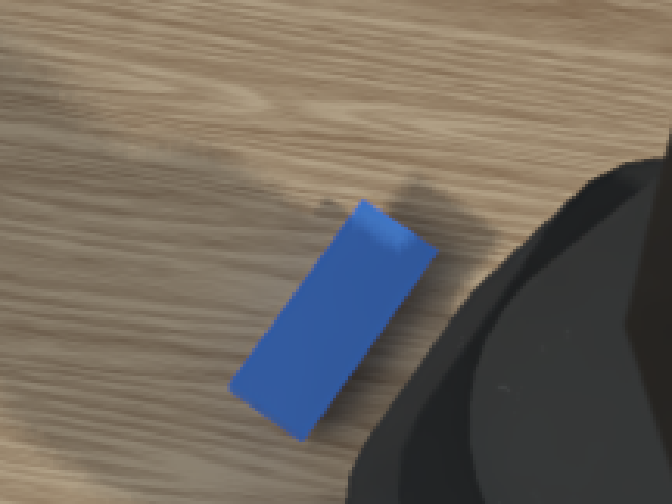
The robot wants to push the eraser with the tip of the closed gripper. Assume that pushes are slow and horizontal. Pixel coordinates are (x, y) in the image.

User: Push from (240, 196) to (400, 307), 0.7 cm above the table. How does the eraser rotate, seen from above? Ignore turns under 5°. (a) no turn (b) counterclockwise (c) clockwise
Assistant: c

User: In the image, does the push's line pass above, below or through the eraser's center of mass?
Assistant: Above it

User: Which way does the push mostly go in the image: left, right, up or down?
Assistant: right
